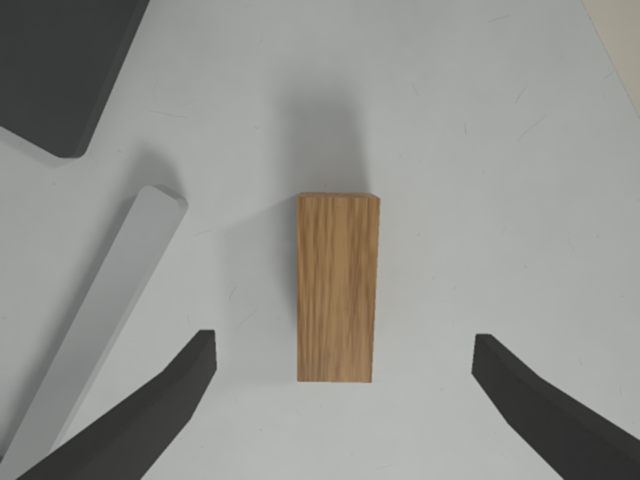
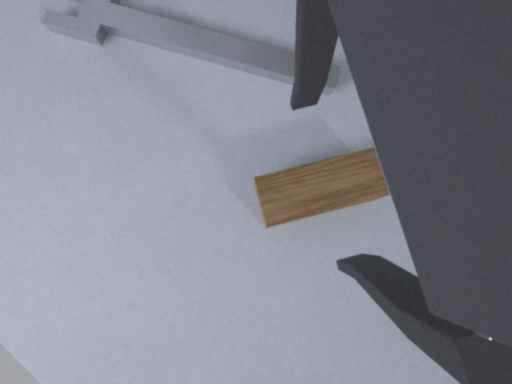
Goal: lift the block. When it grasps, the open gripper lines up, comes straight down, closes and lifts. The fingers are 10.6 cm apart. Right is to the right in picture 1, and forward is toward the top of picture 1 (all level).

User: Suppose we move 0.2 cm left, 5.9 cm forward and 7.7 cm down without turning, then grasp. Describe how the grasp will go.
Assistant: It's held firmly, and lifts cleanly.

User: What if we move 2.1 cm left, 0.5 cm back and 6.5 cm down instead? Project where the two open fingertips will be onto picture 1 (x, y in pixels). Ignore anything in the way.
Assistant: [214, 302] and [392, 304]

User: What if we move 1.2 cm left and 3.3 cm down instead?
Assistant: [211, 316] and [420, 319]

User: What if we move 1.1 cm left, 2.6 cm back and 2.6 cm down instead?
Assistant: [212, 370] and [424, 373]

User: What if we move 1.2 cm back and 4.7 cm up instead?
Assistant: [170, 471] and [537, 477]

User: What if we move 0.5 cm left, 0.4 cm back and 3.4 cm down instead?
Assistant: [226, 324] and [435, 327]

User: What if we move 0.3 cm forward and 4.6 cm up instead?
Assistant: [167, 423] and [541, 429]

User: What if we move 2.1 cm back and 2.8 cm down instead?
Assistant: [235, 359] and [445, 363]
